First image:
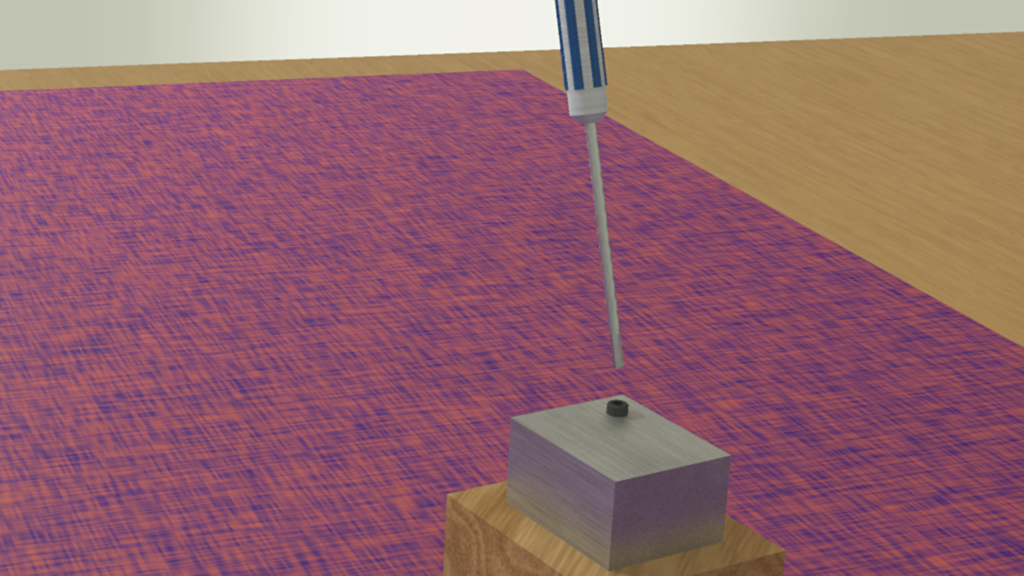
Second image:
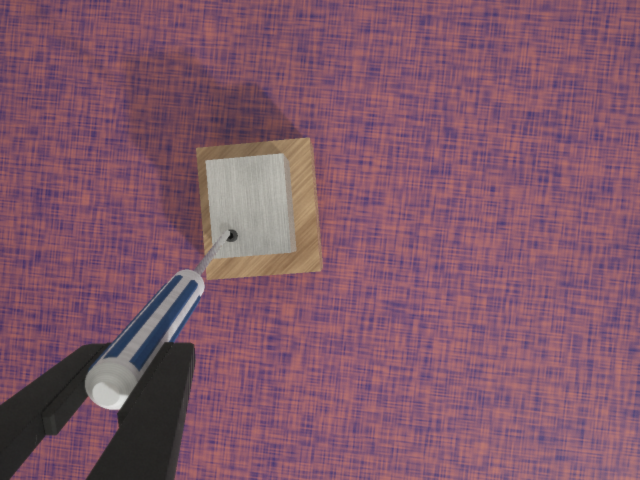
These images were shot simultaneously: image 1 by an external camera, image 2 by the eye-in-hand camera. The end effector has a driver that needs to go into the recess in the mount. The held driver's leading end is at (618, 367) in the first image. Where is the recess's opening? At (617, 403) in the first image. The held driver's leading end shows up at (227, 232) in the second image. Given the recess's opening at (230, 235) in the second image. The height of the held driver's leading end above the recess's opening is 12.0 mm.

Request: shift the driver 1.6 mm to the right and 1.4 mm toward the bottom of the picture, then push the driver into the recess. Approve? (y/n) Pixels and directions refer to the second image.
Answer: No. That move goes the wrong way. Swing the driver's rear end 4 deg to the left and 14 deg toward the top of the picture, pivoting on its tip. Twist it 4 deg anticlockwise, as seen from its rear end. Move the driver 1.6 mm to the left and 1.4 mm toward the bottom of the picture. Then slide it straight in.
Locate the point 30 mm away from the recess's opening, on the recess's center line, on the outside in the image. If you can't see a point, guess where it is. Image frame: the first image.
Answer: (625, 306)
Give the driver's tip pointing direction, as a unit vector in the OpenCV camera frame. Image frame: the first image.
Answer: [0.12, 0.98, 0.14]
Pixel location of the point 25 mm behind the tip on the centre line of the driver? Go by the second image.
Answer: (217, 246)
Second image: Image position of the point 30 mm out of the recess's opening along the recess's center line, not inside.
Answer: (213, 235)
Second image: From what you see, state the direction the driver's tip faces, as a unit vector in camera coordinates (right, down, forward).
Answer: [-0.01, -0.25, 0.97]
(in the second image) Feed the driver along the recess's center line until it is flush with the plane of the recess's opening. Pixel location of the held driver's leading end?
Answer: (233, 233)
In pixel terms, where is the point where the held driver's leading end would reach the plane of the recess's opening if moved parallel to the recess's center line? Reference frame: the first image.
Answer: (615, 405)
